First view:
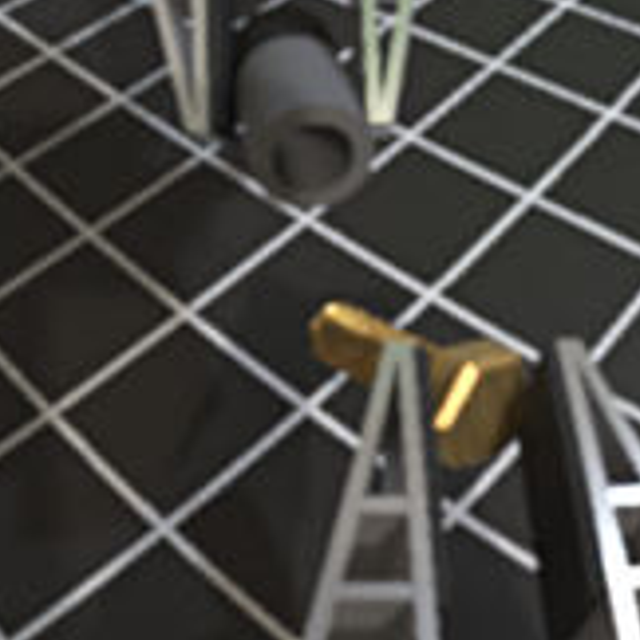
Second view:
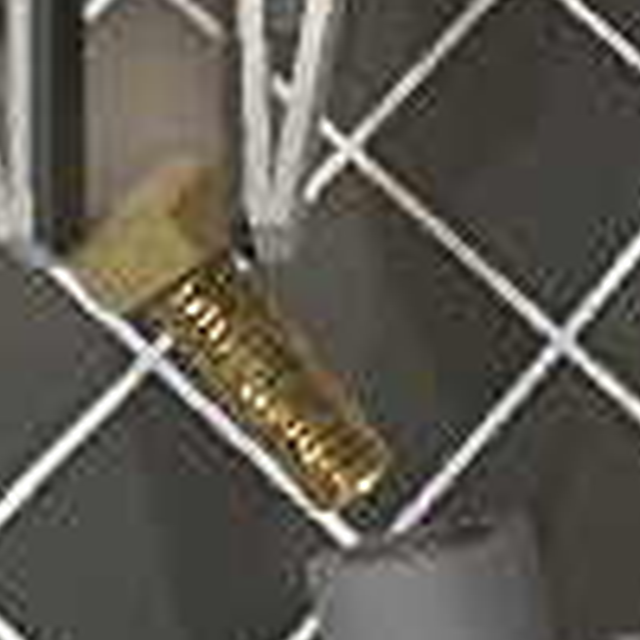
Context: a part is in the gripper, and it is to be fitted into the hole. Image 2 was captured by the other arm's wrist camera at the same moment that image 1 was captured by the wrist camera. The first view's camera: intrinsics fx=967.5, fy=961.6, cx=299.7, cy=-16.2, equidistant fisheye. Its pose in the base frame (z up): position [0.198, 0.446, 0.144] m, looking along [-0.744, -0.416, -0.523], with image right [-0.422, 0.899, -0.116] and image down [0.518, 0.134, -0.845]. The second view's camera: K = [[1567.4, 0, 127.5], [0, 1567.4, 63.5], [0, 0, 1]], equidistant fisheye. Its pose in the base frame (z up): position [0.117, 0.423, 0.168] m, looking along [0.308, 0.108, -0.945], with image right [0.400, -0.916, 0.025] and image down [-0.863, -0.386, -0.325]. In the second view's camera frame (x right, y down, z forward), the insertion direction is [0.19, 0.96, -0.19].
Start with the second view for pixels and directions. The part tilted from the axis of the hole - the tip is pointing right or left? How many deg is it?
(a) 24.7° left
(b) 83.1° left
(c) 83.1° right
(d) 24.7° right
d
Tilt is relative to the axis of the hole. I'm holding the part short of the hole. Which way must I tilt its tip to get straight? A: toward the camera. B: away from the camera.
A
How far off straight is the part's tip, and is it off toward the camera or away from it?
20.3°, away from the camera
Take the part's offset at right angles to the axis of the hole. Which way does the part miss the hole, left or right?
left
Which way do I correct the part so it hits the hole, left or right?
right
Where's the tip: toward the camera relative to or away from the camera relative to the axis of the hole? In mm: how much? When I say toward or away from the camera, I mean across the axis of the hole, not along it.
25.4 mm away
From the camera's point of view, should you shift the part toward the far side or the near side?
The near side
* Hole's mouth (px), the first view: [313, 158]
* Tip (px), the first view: [333, 331]
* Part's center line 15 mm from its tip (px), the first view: [410, 371]
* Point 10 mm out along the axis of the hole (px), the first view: [328, 210]
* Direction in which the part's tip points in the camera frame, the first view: [-0.56, -0.04, 0.83]
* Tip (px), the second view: [350, 480]
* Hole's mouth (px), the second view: [417, 542]
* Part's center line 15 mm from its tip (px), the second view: [236, 338]
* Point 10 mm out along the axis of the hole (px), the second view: [387, 387]
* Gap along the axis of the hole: 2.2 mm
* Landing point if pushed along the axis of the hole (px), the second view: [356, 508]
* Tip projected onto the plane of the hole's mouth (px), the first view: [330, 319]
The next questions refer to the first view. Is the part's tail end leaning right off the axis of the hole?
Yes
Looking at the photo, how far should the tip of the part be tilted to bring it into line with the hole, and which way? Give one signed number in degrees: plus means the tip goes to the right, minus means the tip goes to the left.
29.2°
